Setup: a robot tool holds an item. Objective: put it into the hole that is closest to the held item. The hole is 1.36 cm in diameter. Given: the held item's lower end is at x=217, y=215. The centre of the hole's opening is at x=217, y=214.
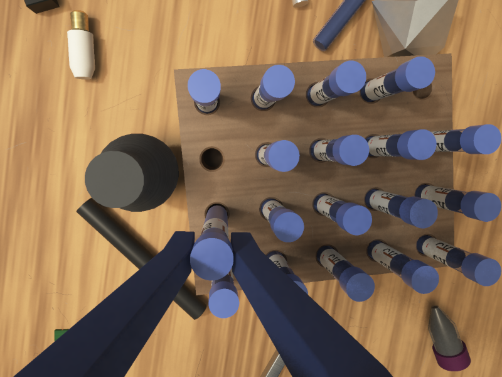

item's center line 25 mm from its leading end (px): x=216, y=222
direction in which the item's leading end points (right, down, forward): [-0.08, -0.08, 0.99]
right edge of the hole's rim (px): x=227, y=214
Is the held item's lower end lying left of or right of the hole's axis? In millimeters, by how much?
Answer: 0.0 mm
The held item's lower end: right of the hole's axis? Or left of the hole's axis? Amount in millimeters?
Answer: 0.0 mm
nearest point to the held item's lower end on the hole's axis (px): x=217, y=215
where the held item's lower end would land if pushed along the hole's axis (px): x=217, y=214
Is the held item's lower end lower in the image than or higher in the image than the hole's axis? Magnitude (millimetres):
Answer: 0.0 mm
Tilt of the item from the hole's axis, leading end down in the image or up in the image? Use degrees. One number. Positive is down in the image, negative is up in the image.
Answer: 1
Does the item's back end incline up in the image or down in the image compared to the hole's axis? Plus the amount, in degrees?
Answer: 1 degree up
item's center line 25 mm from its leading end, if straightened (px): x=217, y=223
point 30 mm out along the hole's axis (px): x=217, y=223
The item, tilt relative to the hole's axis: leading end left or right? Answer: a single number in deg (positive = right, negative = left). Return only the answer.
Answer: 1
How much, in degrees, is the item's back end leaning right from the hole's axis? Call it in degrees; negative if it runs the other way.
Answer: -1
